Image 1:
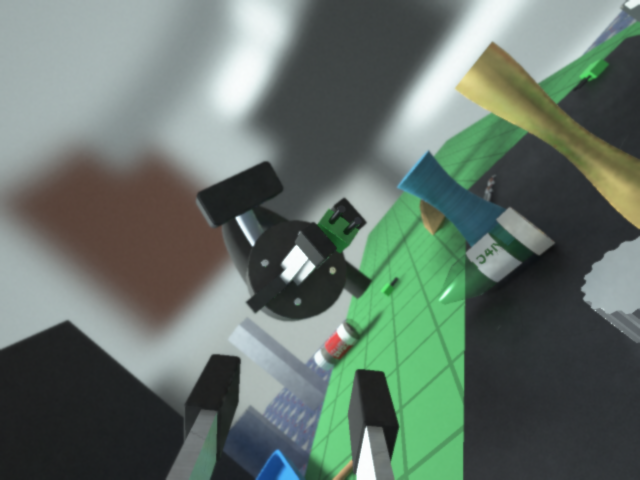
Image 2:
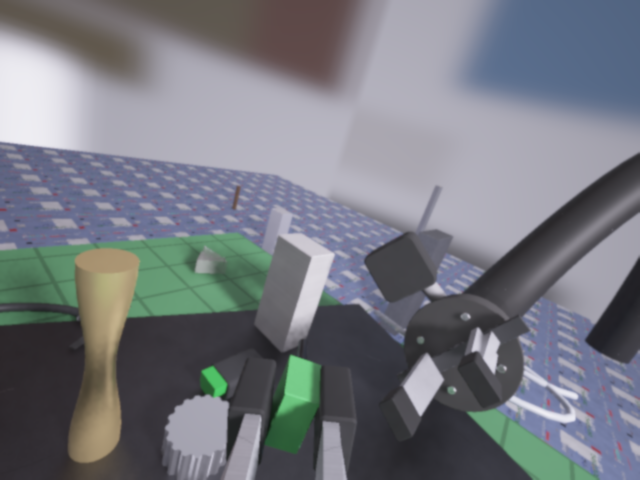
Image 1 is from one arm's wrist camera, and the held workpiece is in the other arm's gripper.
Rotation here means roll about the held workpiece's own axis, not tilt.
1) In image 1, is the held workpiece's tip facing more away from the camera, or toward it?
Toward
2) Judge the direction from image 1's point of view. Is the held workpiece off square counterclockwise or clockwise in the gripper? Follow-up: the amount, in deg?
Counterclockwise, 14°
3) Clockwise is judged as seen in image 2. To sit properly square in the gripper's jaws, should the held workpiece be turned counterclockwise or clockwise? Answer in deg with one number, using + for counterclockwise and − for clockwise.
14
